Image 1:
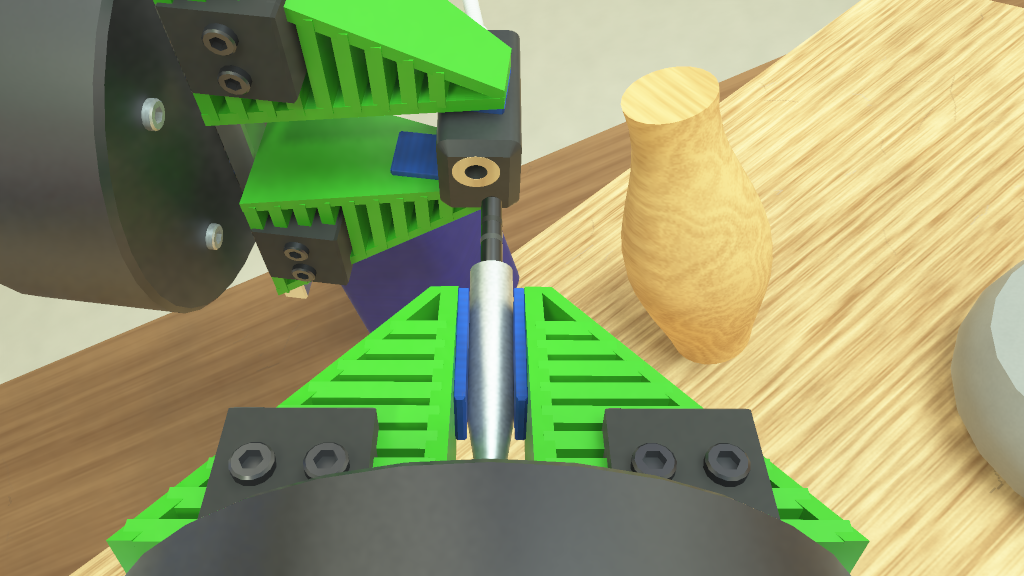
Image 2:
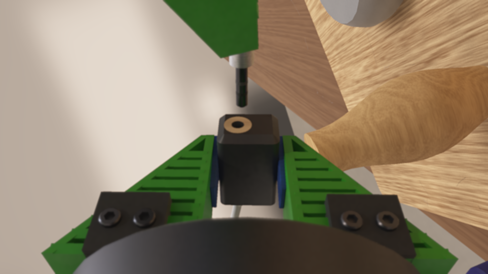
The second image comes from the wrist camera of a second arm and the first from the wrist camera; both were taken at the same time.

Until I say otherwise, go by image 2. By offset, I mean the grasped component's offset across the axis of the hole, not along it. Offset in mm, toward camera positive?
-3 mm
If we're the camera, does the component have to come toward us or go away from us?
toward us
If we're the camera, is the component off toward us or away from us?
away from us
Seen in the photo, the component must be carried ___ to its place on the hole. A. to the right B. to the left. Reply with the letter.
B
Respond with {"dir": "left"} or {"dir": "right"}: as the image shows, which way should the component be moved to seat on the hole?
{"dir": "left"}
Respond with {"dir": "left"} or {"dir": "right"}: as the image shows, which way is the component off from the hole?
{"dir": "right"}
